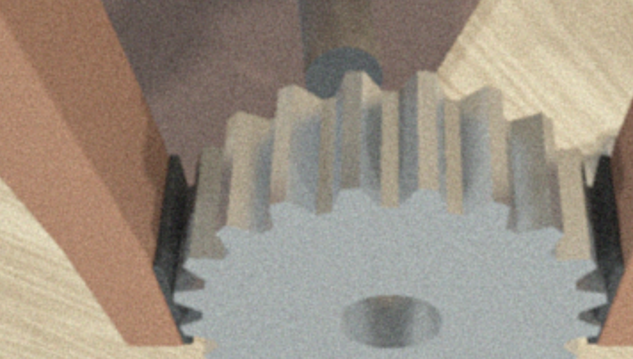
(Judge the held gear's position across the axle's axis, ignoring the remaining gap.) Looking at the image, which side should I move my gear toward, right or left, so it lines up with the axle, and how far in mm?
Left, 4.2 mm

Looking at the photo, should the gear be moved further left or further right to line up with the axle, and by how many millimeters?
Further left, 4.2 mm

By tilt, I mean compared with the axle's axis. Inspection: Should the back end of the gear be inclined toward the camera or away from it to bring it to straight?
The back end should be inclined 4° toward the camera.

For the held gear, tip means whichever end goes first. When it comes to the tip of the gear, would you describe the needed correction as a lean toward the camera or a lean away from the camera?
Away

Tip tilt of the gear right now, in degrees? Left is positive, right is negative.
-8°

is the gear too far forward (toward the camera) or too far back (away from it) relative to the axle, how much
too far forward, 0.7 mm
